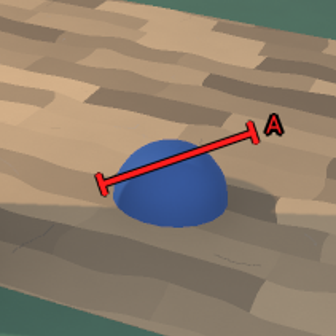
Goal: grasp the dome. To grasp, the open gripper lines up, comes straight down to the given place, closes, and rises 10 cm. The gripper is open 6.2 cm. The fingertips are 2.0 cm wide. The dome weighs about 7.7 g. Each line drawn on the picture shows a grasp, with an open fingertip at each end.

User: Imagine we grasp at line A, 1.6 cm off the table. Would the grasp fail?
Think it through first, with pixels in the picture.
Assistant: Open fingertips: (101, 184) and (252, 132)
Way in: clear.
The fingers overlap it by 0.3 cm from their tips.
They meet a corner or a slope.
That's too steep for friction to hold.
Answer: Yes
